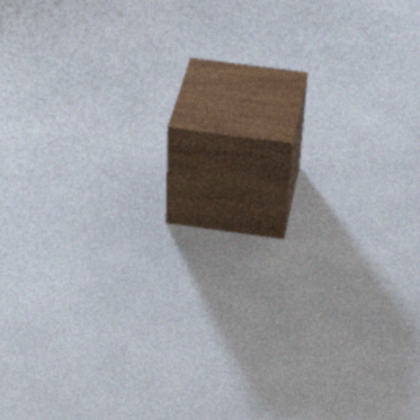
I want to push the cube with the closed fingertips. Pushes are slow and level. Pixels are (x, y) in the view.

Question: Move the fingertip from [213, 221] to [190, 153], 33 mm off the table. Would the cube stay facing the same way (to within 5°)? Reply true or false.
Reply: false
